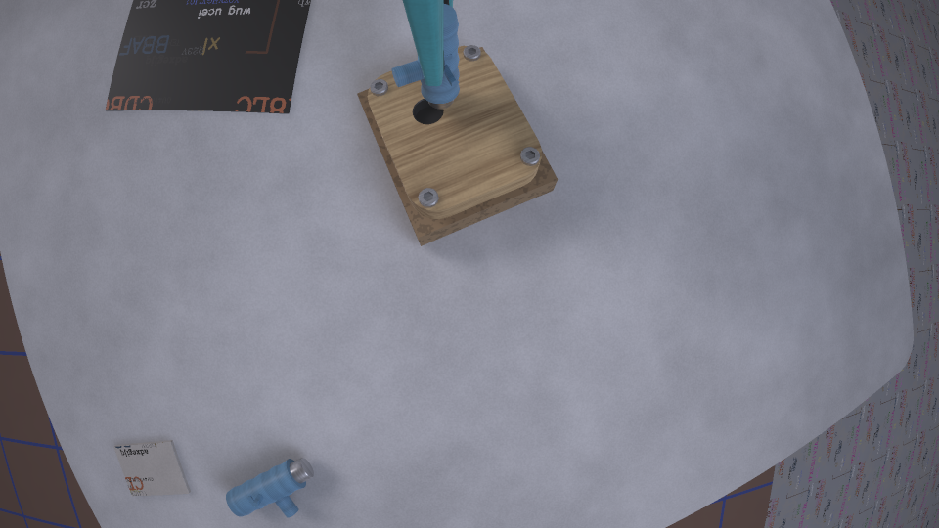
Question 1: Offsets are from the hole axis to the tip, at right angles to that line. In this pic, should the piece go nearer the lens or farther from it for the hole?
Nearer

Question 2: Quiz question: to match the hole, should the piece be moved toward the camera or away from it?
Toward it

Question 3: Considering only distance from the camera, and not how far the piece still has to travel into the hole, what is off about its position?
It is too far from the camera

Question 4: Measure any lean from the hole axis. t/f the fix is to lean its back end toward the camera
true

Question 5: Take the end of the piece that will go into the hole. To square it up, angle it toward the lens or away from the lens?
Away from the lens

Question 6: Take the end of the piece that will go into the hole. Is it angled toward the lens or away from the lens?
Toward the lens

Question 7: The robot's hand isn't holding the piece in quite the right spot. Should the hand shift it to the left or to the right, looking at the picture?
It should shift it to the left.

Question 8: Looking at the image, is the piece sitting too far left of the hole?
No

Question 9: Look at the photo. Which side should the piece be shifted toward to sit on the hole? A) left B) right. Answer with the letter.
A
